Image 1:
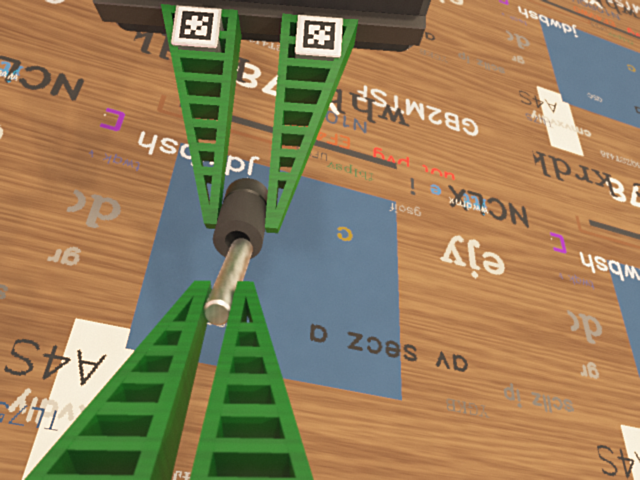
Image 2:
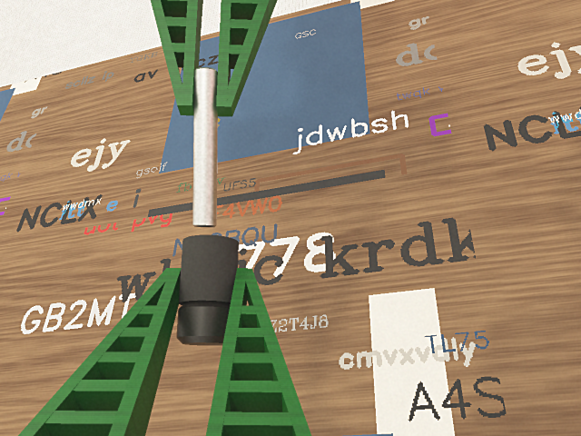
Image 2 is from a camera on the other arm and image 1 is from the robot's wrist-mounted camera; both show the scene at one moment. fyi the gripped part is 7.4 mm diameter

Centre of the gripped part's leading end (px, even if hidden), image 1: [242, 248]
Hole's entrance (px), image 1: [237, 241]
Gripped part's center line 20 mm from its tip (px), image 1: [233, 270]
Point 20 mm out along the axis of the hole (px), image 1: [229, 277]
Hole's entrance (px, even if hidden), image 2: [210, 242]
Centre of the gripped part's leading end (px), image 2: [204, 227]
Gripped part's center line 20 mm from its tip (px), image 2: [205, 163]
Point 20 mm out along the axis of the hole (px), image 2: [213, 181]
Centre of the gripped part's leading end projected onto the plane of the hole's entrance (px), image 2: [203, 241]
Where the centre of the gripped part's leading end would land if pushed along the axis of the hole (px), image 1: [243, 240]
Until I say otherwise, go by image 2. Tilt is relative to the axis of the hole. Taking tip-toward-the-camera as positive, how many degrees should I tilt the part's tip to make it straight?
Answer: 15.0 degrees
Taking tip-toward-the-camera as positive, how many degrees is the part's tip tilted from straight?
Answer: -15.0 degrees
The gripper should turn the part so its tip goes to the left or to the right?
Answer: So the tip goes to the left.
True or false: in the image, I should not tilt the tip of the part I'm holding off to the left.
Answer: False
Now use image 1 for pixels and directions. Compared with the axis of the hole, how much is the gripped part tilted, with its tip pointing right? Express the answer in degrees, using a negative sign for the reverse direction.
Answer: 3.3
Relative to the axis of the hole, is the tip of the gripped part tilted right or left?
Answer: Right
